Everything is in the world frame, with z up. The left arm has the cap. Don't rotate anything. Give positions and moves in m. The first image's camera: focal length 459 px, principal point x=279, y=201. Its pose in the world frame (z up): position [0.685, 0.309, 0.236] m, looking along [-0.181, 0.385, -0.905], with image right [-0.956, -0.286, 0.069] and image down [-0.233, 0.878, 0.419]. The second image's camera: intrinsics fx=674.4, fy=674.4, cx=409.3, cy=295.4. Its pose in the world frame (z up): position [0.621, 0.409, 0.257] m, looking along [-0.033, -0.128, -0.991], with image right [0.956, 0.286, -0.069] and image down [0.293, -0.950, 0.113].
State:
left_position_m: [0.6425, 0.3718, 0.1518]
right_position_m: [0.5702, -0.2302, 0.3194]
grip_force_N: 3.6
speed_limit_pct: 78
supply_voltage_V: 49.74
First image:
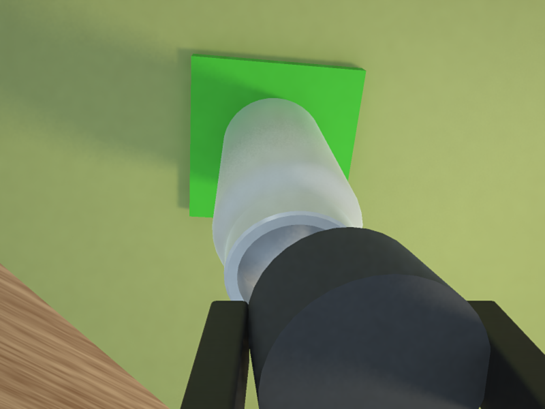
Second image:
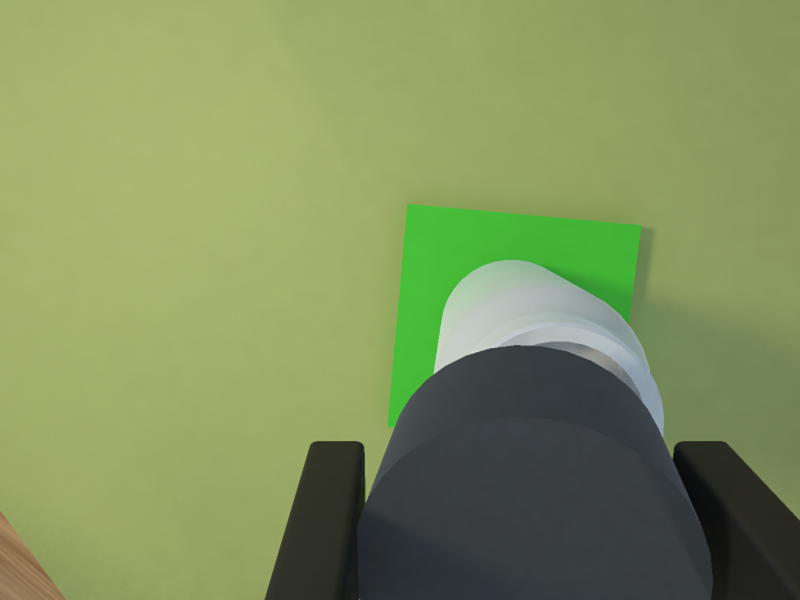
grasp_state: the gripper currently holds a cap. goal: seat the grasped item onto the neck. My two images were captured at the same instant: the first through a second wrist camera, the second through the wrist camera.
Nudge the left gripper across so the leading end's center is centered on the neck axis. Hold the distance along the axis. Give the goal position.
[0.6501, 0.3763, 0.1518]
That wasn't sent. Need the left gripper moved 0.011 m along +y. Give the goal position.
[0.6425, 0.3828, 0.1518]
